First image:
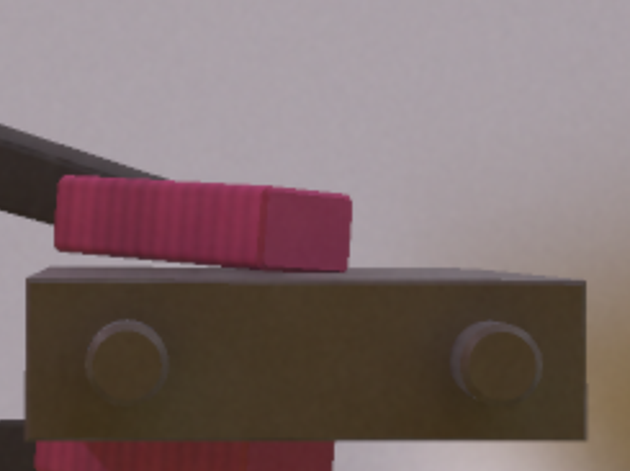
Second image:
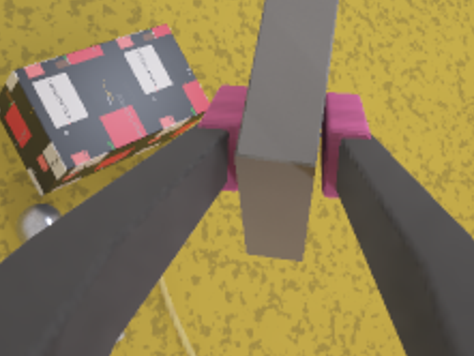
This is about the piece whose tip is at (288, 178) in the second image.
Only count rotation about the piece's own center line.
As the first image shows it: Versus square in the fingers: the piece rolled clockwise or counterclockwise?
Counterclockwise
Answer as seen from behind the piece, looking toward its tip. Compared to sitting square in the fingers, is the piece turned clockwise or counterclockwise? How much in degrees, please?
Clockwise, 4 degrees
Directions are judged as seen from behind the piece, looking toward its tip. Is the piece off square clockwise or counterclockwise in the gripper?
Clockwise
